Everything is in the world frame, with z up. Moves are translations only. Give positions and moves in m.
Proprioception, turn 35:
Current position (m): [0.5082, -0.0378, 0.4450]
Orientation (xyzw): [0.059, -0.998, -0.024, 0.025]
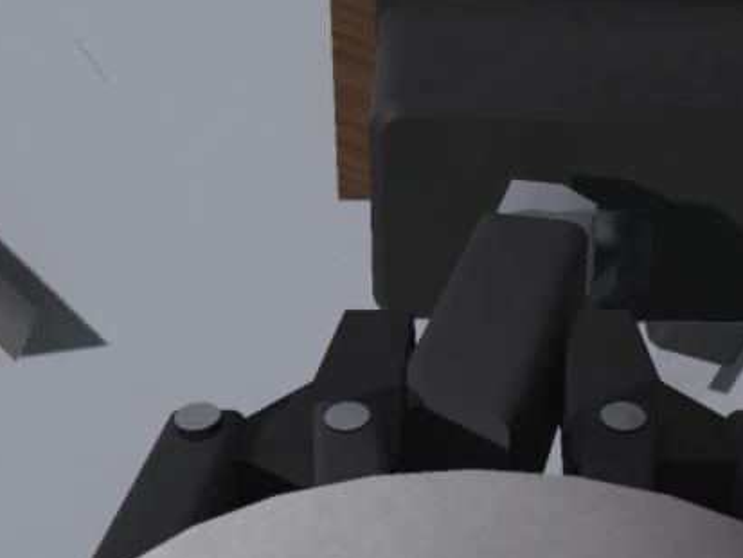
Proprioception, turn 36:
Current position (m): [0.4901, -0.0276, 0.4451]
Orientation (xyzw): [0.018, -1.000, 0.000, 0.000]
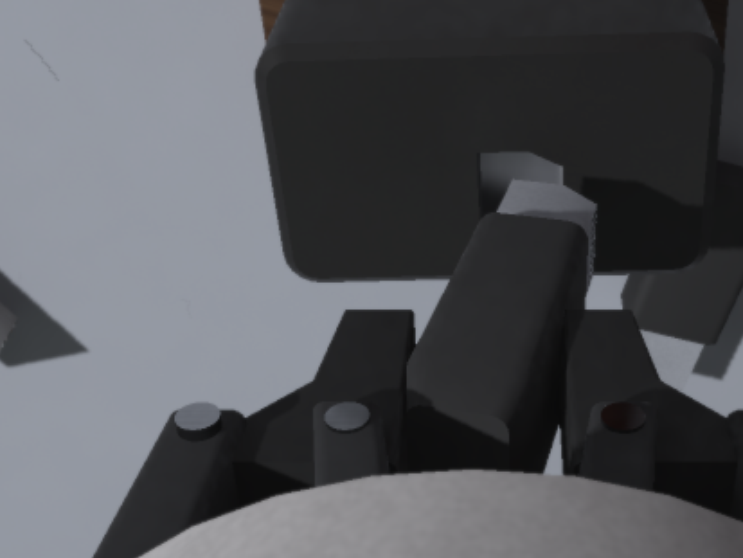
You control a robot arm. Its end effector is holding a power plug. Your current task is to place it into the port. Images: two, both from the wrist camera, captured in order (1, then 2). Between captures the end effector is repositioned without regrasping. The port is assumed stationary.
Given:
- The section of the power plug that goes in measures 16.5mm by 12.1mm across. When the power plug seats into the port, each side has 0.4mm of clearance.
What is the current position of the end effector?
[0.4901, -0.0276, 0.4451]
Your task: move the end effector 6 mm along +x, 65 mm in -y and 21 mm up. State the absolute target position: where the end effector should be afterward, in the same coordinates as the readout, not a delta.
[0.4961, -0.0926, 0.4661]
